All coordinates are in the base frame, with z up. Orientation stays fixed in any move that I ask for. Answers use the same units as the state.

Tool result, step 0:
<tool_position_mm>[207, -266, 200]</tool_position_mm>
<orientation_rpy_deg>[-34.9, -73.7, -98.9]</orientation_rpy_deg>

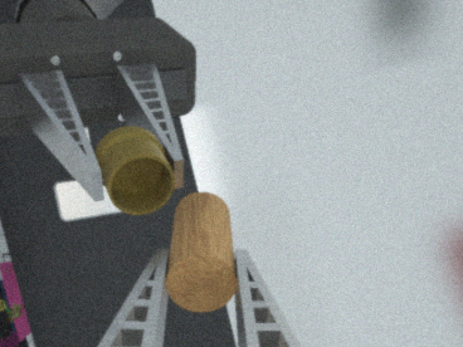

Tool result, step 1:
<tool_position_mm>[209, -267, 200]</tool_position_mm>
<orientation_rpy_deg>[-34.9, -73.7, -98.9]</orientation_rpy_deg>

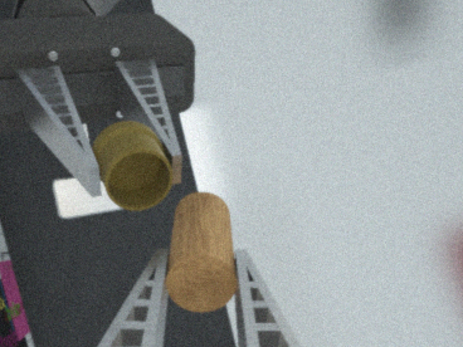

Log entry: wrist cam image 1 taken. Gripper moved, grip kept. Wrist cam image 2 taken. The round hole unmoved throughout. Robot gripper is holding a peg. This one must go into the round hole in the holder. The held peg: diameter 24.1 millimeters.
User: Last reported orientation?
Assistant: [-34.9, -73.7, -98.9]
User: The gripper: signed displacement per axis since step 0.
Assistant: [2, -1, 0]
